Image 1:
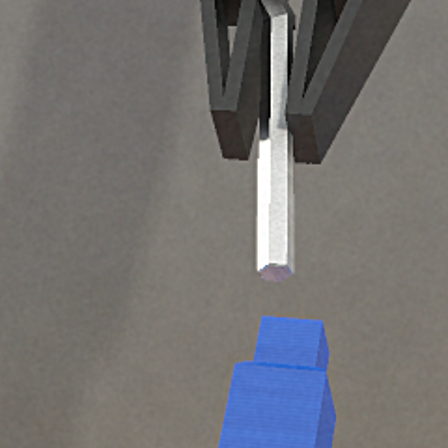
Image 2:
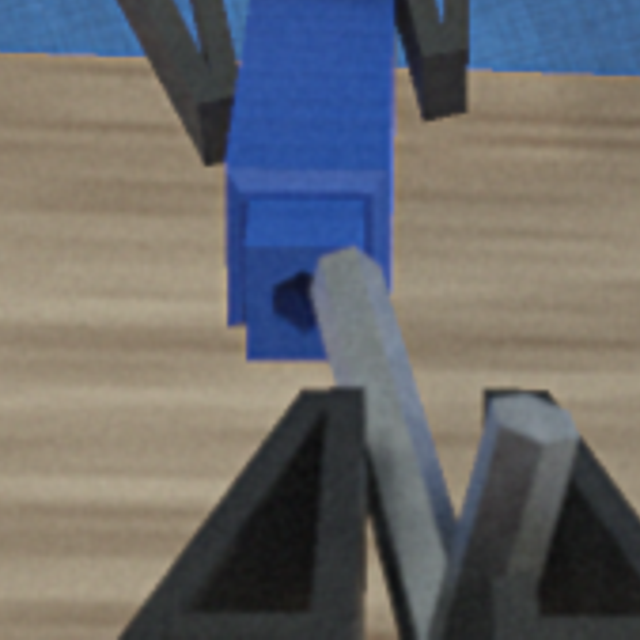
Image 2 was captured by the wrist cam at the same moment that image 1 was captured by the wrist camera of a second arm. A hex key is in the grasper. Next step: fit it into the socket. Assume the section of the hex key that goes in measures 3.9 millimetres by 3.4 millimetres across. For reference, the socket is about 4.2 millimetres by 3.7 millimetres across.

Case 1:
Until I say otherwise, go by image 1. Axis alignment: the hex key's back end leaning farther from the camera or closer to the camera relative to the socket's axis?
farther
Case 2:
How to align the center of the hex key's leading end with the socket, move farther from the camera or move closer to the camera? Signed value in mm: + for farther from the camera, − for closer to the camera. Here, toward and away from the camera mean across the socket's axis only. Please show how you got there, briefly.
Image 1: tip at (275, 274), socket at (296, 334)
Image 2: tip at (345, 277), socket at (303, 304)
Let g be the gap along the axis, d the offset away from image 1's camera, and s the offset to the right in image 1
s ≈ -3.3 mm
In image 1 it looks 6.0 mm out along the axis: 0.88 g - 0.47 d - 0.01 s = 6.0
In image 2 it looks -1.6 mm out along the axis: 0.47 g + 0.85 d + 0.26 s = -1.6
Solving: g = 4.9 mm, d = -3.6 mm
Final answer: 3.6
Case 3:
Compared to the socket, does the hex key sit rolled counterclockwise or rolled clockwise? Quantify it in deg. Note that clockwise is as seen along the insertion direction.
clockwise, 14 degrees
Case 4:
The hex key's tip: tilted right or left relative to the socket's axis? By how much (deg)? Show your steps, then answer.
Tip at (275, 274)
30 mm back along its center line: (277, 60)
If it were straight, that would be at (315, 58)
The difference has a component of 37.9 px left
At about 8.42 px/mm, that's 37.9 / 8.42 = 4.5 mm
Its back end leans asin(4.5 / 30) = 9° that way, so its tip points right
Final answer: right, 9 degrees
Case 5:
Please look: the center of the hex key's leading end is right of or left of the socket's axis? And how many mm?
left, 3.3 mm
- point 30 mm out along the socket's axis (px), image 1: (334, 113)
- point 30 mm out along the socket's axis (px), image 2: (278, 612)
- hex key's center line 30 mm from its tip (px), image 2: (433, 593)
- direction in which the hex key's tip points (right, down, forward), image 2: [-0.12, -0.27, 0.96]
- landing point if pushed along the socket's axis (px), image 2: (347, 236)
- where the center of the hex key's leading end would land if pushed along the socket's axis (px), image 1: (268, 313)
